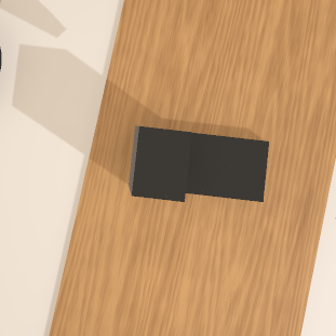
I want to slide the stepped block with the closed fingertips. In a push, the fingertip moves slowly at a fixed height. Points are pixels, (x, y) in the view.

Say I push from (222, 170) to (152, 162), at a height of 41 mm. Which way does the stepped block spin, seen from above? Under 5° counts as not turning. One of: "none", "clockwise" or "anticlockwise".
none

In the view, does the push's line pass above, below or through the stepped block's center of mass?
Through it

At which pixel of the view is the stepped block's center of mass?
(174, 162)

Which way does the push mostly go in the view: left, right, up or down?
left
